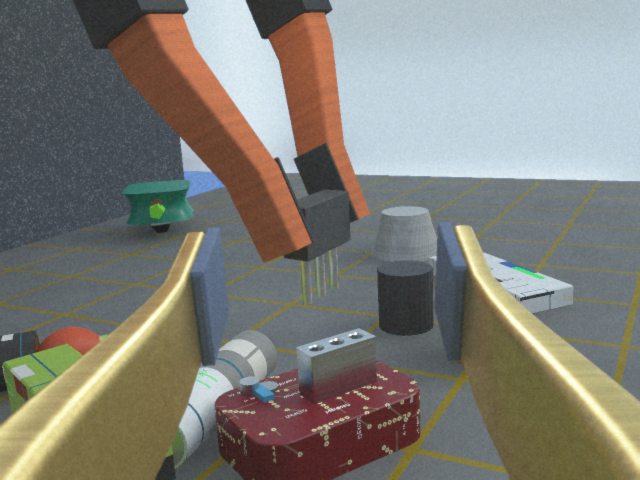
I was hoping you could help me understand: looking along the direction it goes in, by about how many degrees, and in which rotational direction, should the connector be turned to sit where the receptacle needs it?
24.2° clockwise
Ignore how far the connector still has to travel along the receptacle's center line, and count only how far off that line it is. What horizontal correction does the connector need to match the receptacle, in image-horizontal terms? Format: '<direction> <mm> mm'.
right 4.1 mm
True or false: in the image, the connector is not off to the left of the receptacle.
False
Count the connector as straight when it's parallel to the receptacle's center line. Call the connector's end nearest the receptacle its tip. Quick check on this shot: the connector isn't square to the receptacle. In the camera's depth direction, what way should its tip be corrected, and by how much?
Toward the camera, 1.8°
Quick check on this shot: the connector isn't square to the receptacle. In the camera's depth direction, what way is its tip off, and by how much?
Away from the camera, 1.8°
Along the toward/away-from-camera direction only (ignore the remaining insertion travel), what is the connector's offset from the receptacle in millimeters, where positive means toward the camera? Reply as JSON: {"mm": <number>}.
{"mm": 2.0}
